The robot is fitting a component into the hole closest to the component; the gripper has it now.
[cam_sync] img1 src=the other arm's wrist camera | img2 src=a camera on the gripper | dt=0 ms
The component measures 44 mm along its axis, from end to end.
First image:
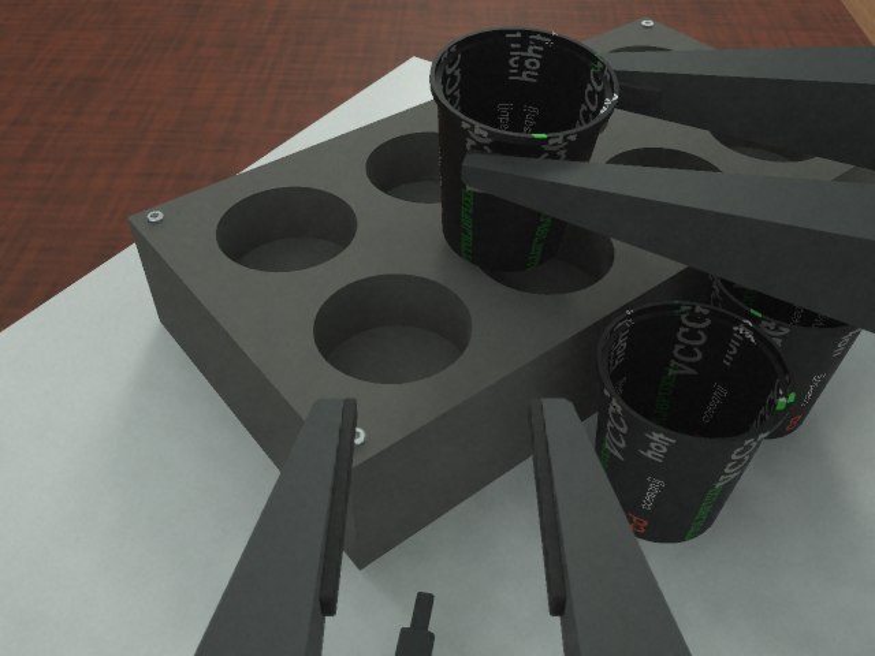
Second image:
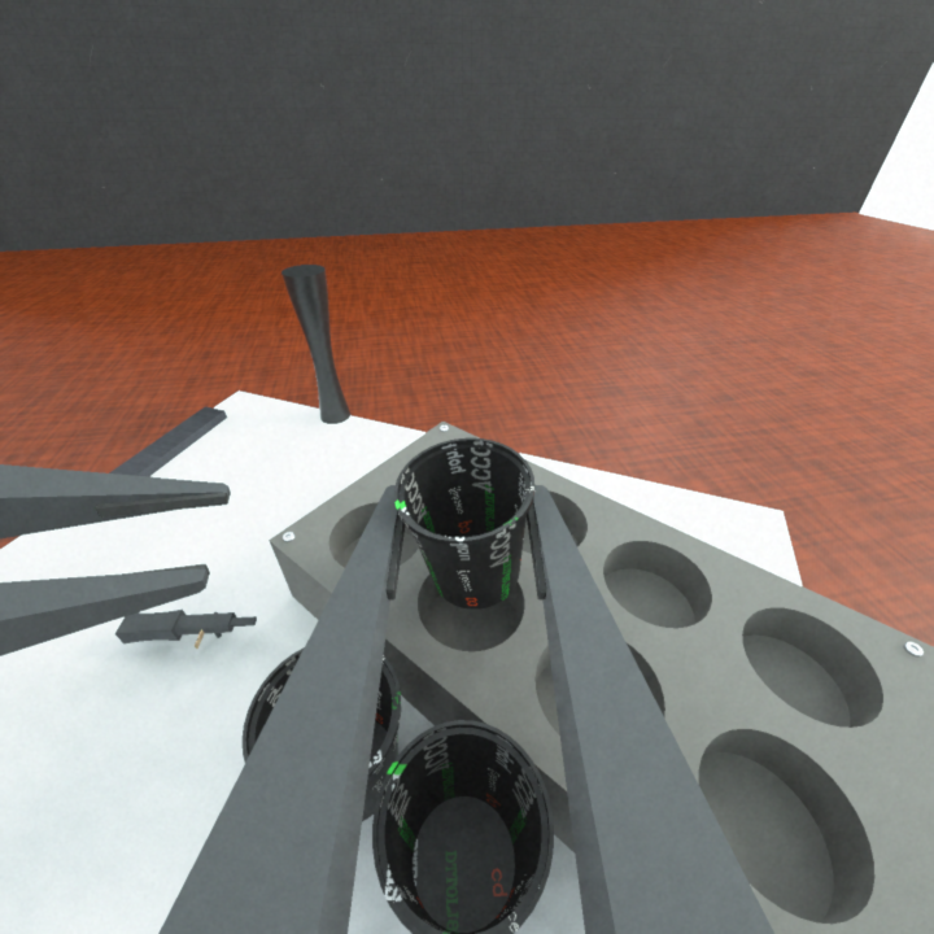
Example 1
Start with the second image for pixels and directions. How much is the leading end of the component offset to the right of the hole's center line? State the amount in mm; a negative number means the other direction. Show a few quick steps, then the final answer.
Leading end at (475, 568), hole at (471, 599)
Gap along the axis ≈ 2.9 mm
Pushed straight in, it lands at (475, 573)
Its miss has a component of 4.3 px right
Scale that way ≈ 2.86 px/mm
Offset = 4.3 / 2.86 = 1.5 mm
=> 1.5
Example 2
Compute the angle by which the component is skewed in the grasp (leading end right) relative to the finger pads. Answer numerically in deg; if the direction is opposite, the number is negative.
5
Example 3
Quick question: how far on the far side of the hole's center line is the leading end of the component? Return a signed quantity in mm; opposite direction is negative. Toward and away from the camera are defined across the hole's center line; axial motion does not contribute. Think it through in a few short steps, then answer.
The second image: leading end at (475, 568), hole at (471, 599)
The first image: leading end at (502, 227), hole at (542, 247)
Let g be the gap along the axis, d the offset away from the second image's camera, and s the offset to the right in the second image
s ≈ 1.5 mm
In the second image it looks 10.5 mm out along the axis: 0.55 g + 0.84 d - 0.01 s = 10.5
In the first image it looks 3.9 mm out along the axis: 0.79 g + 0.06 d + 0.61 s = 3.9
Solving: g = 3.0 mm, d = 10.6 mm
=> 10.6
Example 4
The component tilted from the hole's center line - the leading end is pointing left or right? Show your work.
Leading end at (475, 568)
30 mm back along its center line: (468, 514)
If it were straight, that would be at (477, 509)
The difference has a component of 8.9 px left
At about 3.22 px/mm, that's 8.9 / 3.22 = 2.8 mm
Its rear end leans asin(2.8 / 30) = 5° that way, so its leading end points right
=> Right
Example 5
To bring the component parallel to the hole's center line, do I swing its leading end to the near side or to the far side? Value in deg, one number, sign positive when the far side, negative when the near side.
-4
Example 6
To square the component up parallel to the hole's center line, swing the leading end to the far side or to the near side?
Near side
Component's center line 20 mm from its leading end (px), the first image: (511, 165)
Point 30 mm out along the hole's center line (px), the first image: (554, 143)
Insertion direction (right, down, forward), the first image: [-0.01, 0.71, 0.70]
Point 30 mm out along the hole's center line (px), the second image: (471, 541)
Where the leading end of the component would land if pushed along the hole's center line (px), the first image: (502, 236)
